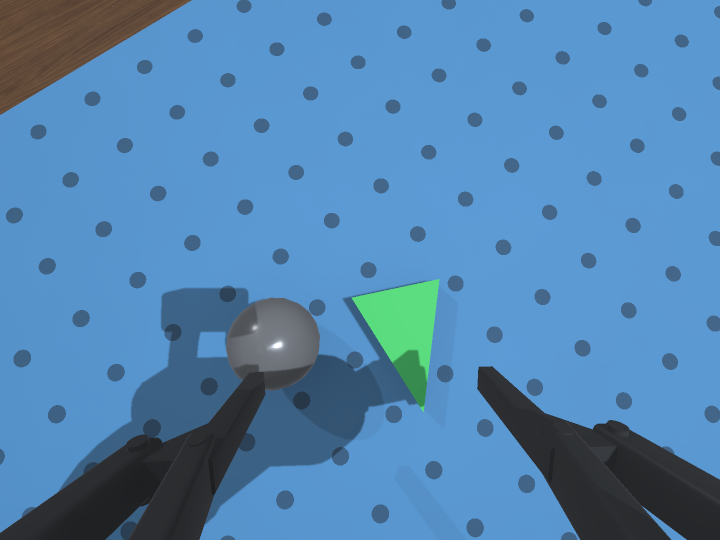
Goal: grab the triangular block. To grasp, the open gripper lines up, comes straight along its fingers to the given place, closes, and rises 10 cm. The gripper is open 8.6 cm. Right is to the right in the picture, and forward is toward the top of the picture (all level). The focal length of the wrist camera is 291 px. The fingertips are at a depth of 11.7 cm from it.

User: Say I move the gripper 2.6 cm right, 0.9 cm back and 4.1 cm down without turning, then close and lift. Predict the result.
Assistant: A finger catches its edge, and pushes it aside.
